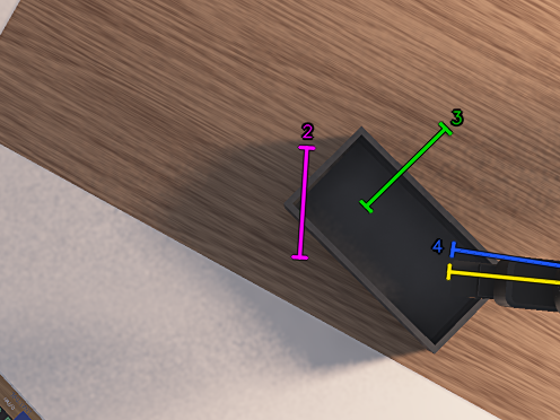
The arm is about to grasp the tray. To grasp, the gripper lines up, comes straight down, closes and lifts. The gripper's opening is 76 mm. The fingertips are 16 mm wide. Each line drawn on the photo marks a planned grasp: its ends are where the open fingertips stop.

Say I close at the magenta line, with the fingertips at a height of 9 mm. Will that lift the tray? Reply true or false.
false
